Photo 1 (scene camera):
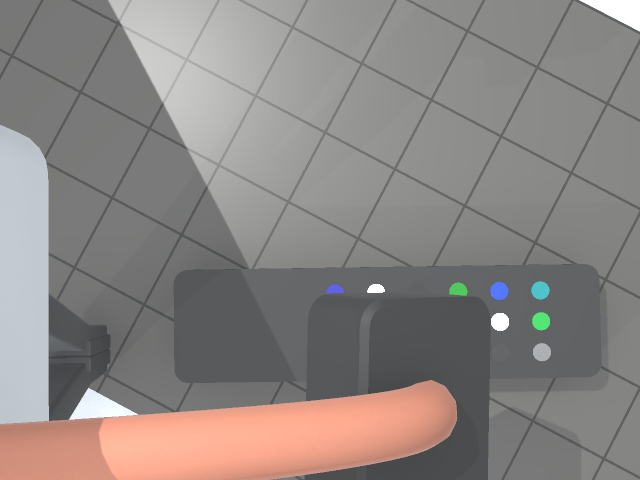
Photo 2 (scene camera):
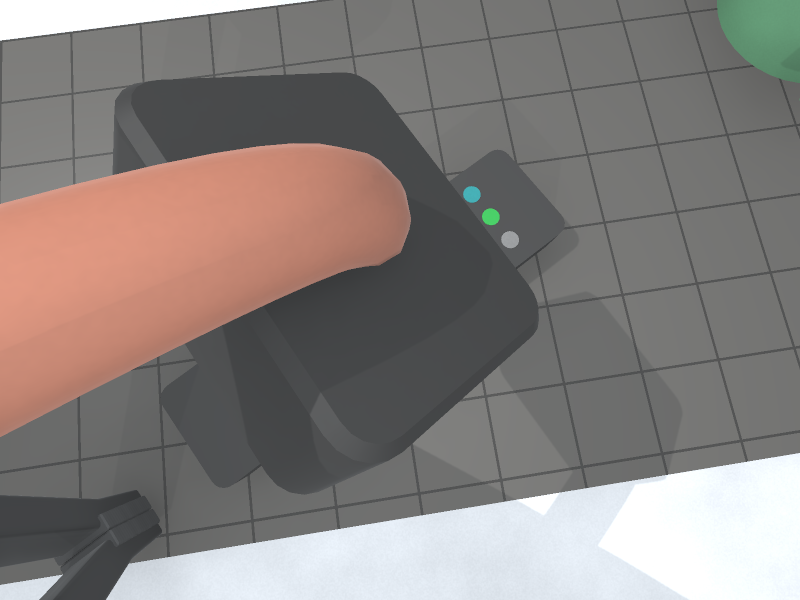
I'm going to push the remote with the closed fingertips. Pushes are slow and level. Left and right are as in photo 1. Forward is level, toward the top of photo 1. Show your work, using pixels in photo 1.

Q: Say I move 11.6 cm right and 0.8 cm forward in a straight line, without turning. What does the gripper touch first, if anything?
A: Path of the gripper's tip: (87, 349) to (372, 330)
Height above the table: 0.4 cm to 0.4 cm
After 3.0 cm, a finger hits the remote at (175, 345).
Answer: The remote
